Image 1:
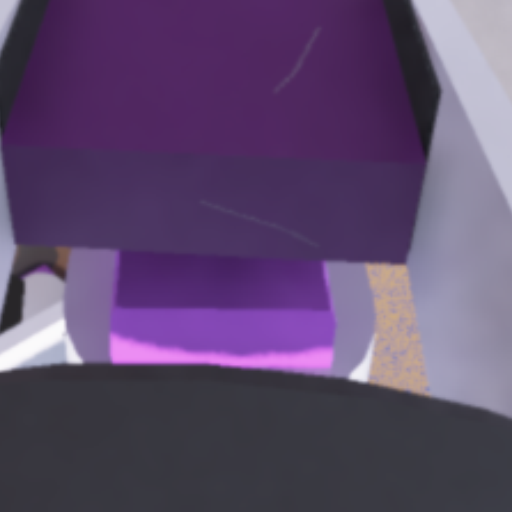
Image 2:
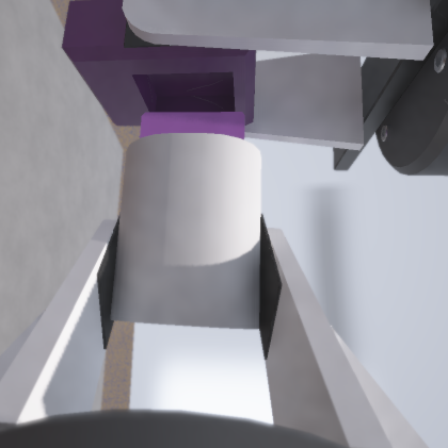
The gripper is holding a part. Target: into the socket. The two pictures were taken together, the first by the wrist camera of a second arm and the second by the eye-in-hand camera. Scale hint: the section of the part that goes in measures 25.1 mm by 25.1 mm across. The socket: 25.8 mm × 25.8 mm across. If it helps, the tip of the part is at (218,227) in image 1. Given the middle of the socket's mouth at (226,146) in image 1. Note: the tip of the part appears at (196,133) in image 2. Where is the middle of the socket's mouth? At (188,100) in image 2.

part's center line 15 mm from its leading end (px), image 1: (216,308)
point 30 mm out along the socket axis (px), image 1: (220,308)
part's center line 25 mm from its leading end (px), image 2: (191,222)
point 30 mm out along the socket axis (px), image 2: (179,202)
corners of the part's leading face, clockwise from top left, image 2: (145,112), (242,111), (238,151), (160,151)
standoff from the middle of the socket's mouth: 10.5 mm
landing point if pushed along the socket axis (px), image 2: (198,99)
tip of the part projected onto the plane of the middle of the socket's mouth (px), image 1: (221,164)
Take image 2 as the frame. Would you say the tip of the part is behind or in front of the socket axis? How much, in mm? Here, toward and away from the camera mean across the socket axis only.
in front, 1.1 mm
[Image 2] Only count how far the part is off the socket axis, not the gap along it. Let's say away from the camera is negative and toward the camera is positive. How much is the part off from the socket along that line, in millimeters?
+1.1 mm
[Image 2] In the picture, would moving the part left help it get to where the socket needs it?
Yes
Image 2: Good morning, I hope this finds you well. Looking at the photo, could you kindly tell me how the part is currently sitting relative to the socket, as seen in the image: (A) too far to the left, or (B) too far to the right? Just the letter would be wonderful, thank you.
B
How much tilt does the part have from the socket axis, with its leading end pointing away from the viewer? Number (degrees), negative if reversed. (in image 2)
0
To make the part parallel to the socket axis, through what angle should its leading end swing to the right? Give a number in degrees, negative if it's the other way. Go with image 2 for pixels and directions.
+1
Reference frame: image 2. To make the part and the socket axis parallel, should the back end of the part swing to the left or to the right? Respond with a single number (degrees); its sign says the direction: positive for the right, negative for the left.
-1
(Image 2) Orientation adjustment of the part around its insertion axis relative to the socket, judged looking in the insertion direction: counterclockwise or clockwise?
counterclockwise
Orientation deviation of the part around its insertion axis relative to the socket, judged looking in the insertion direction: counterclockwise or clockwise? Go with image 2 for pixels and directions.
clockwise
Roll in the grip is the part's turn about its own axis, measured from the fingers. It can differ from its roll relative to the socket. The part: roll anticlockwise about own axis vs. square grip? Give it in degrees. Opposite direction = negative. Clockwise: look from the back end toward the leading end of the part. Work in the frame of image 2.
+5
